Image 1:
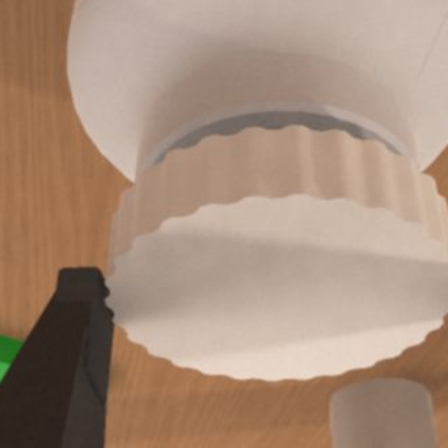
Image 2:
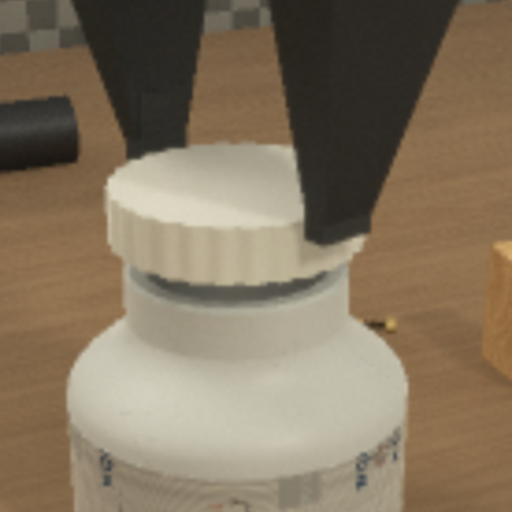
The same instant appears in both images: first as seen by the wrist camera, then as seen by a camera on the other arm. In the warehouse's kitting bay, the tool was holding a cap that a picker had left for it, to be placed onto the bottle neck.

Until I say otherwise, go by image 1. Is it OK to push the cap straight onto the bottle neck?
Yes. It's lined up and straight, so push it straight on.
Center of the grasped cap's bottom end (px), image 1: (281, 242)
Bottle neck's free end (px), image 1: (279, 210)
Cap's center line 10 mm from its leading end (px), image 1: (282, 290)
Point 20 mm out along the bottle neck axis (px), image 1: (282, 304)
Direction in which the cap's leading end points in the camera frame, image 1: [-0.04, -0.83, 0.56]
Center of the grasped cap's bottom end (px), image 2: (236, 235)
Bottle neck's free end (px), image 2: (236, 264)
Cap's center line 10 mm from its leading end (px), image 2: (236, 194)
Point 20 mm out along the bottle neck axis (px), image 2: (235, 182)
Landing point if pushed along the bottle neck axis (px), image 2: (236, 264)
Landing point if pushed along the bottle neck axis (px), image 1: (279, 209)
